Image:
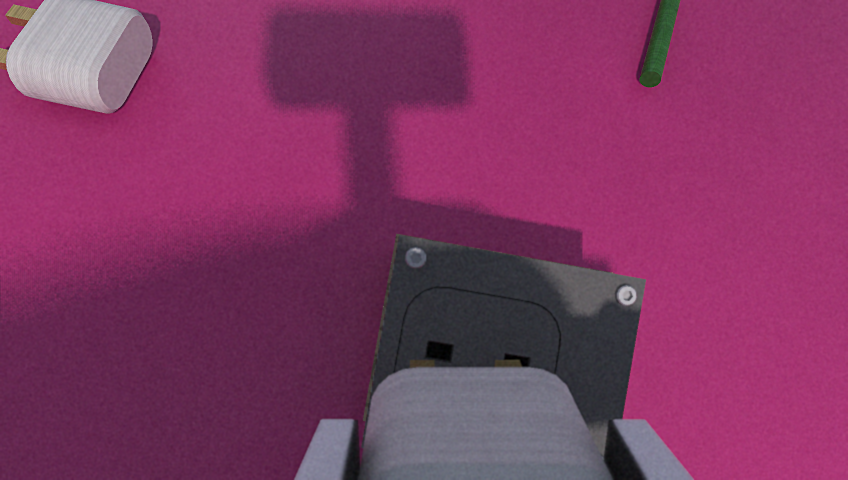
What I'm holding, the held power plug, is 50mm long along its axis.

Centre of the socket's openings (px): (478, 358)
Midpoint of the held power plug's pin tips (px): (464, 365)
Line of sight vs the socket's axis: 16°
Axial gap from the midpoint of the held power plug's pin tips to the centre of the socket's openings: 8.4 mm
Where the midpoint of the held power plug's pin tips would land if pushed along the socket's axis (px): (459, 358)
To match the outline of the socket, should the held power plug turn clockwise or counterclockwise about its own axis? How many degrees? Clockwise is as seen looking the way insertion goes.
11° clockwise
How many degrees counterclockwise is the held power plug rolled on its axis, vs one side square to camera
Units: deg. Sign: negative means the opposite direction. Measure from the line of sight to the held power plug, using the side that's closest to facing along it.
-9
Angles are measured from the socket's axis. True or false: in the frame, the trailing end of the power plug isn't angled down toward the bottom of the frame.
False
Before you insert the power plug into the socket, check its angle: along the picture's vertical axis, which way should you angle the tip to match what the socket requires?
Down
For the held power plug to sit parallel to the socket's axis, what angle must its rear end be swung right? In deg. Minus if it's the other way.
3
